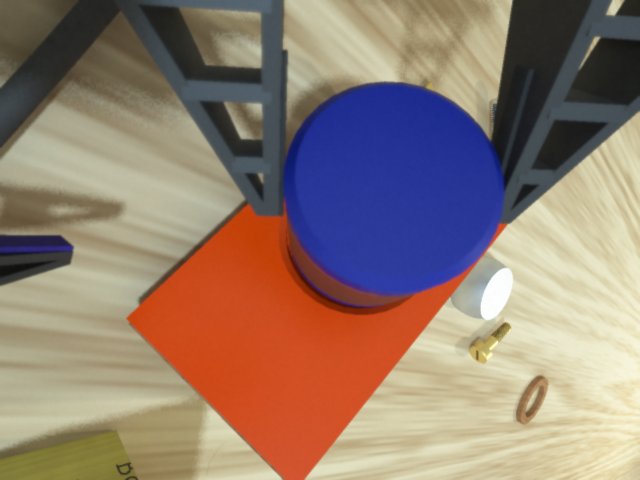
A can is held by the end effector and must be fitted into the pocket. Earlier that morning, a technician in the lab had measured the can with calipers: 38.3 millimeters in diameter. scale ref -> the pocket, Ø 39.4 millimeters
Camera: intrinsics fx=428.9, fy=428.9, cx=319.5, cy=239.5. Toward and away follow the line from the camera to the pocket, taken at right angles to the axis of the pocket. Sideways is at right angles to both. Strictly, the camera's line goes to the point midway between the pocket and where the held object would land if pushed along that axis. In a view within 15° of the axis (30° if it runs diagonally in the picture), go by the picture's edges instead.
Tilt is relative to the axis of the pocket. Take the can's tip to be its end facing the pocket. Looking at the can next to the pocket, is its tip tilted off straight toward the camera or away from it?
Its tip is tilted off away from the camera.
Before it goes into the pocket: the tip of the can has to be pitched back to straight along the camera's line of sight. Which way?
Toward the lens
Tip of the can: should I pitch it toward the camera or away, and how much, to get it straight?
Toward, 6°
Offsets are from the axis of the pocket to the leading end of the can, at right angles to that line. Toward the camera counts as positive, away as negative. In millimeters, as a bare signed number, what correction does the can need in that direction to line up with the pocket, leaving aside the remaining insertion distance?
-1.0
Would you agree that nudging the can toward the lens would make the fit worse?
Yes
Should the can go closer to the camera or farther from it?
Farther
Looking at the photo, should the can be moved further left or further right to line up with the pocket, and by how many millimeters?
Further left, 0.7 mm
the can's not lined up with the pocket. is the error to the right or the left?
to the right
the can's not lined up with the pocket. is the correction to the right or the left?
to the left
